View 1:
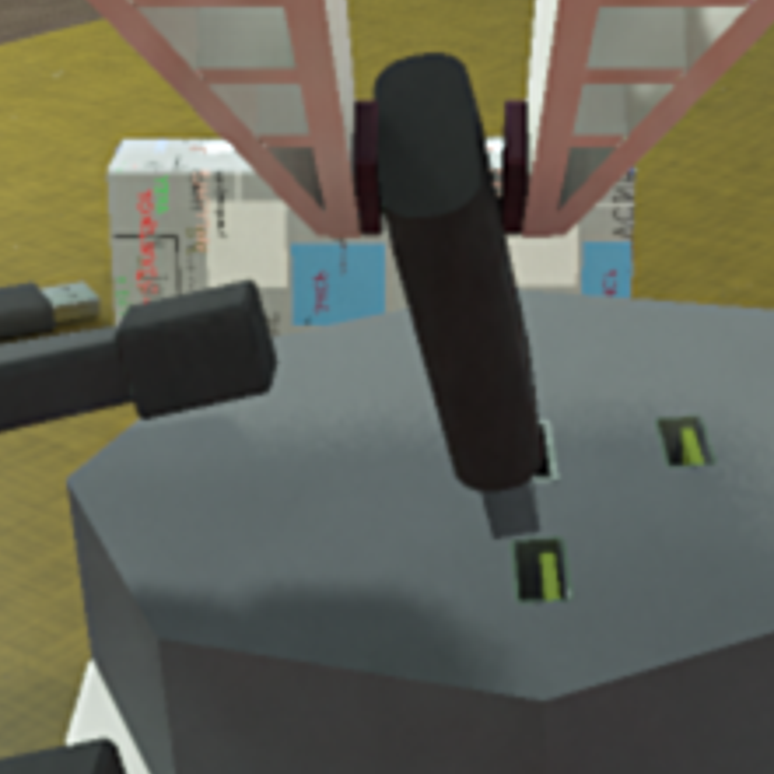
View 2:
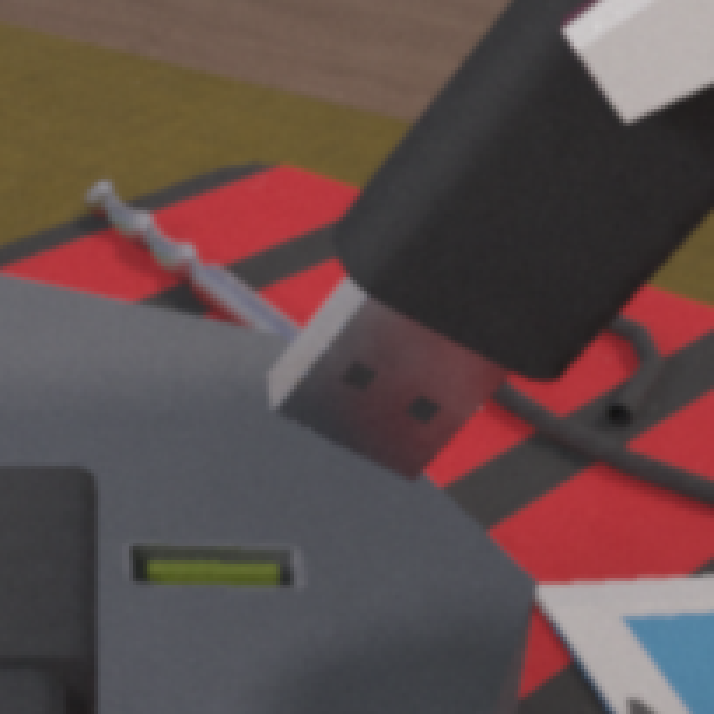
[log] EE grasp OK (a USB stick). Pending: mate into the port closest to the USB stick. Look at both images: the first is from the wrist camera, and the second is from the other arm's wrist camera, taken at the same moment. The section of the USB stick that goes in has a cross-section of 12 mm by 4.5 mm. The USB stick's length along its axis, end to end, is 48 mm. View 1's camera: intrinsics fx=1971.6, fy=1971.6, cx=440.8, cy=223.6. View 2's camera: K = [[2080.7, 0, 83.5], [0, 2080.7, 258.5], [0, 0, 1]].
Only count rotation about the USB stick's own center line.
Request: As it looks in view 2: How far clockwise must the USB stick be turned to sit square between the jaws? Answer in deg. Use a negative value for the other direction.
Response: +4.0
